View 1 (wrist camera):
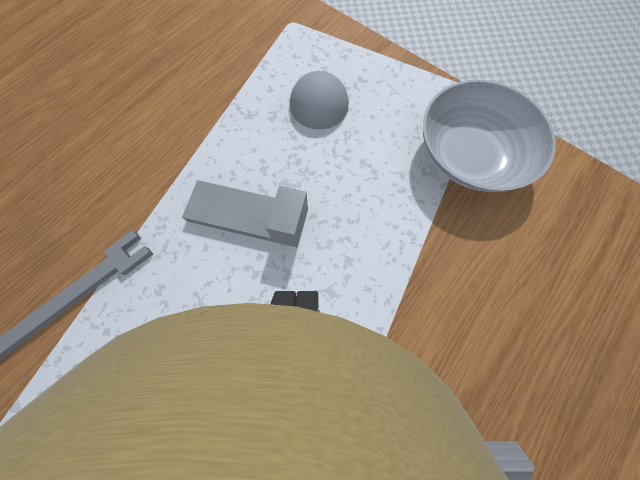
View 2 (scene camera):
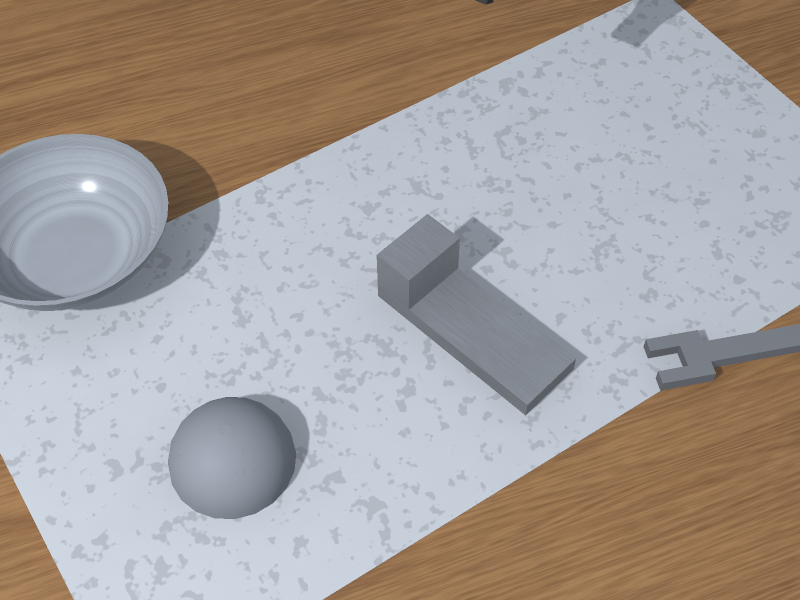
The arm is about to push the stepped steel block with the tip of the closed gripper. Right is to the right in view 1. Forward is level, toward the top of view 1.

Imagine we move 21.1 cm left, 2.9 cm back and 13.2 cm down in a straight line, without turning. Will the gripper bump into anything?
No.
